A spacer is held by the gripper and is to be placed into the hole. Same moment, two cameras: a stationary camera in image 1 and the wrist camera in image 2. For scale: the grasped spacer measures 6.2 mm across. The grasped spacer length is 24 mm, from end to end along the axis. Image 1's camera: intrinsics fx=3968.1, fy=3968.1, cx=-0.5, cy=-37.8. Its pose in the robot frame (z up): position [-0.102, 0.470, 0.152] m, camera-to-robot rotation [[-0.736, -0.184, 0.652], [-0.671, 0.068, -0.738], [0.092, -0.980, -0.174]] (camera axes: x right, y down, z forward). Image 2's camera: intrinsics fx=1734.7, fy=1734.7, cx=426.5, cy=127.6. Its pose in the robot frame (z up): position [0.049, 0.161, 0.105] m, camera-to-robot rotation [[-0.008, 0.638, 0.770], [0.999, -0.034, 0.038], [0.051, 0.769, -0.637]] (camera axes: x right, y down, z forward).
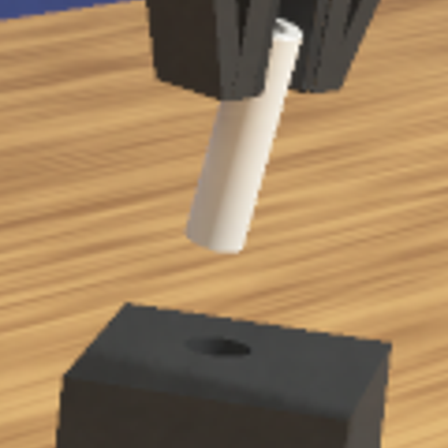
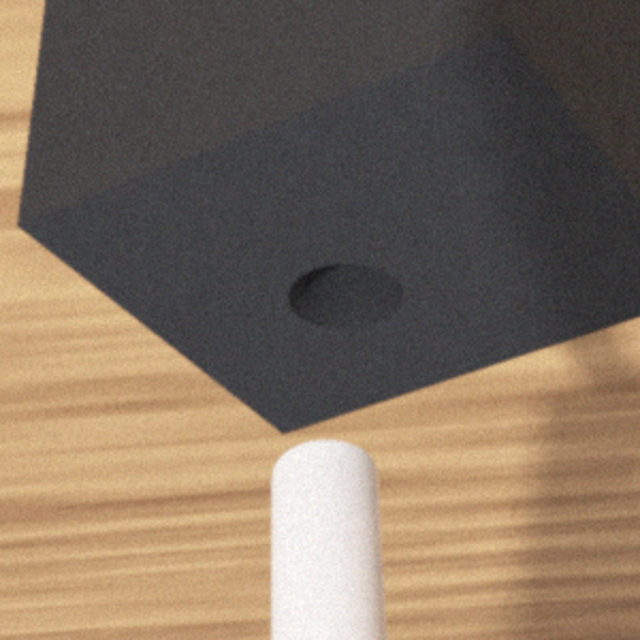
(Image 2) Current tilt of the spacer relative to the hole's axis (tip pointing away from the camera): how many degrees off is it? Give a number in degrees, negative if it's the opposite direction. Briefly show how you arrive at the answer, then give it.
Tip at [325, 475]
10 mm back along its center line: [328, 619]
If it were straight, that would be at [327, 639]
The difference has a component of 15.9 px toward the camera
At about 7.66 px/mm, that's 15.9 / 7.66 = 2.1 mm
Its tail end leans asin(2.1 / 10) = 12° that way, so its tip points away from the camera
Final answer: 12
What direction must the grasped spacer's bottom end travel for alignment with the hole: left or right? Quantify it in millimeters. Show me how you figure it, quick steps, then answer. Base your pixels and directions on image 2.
Tip at [325, 475], hole at [345, 297]
Gap along the axis ≈ 10.4 mm
Pushed straight in, it lands at [323, 325]
Its miss has a component of 23.3 px left
Scale that way ≈ 16.24 px/mm
Offset = 23.3 / 16.24 = 1.4 mm
Final answer: Right, 1.4 mm
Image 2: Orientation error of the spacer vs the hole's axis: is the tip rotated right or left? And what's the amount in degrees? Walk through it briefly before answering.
Tip at [325, 475]
10 mm back along its center line: [328, 619]
If it were straight, that would be at [327, 639]
The difference has a component of 1.9 px right
At about 18.41 px/mm, that's 1.9 / 18.41 = 0.1 mm
Its tail end leans asin(0.1 / 10) = 1° that way, so its tip points left
Final answer: Left, 1°
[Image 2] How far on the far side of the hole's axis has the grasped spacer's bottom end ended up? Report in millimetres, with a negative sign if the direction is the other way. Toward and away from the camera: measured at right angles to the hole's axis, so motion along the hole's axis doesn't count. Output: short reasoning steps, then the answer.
Image 2: tip at [325, 475], hole at [345, 297]
Image 1: tip at [213, 239], hole at [217, 347]
Let g be the gap along the axis, d the offset away from image 2's camera, and s the offset to the right in image 2
s ≈ -1.4 mm
In image 2 it looks 10.3 mm out along the axis: 0.83 g + 0.56 d = 10.3
In image 1 it looks -1.5 mm across the axis (right is positive): -0.78 d - 0.63 s = -1.5
Solving: g = 10.3 mm, d = 3.1 mm
Final answer: 3.1
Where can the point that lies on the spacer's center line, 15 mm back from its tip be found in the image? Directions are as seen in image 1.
[250, 105]
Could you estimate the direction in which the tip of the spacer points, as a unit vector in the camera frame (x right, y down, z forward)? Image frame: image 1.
[-0.23, 0.92, 0.32]
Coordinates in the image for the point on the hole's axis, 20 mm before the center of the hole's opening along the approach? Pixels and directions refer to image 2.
[353, 607]
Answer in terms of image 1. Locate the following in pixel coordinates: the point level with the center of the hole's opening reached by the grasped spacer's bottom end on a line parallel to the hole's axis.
[203, 337]
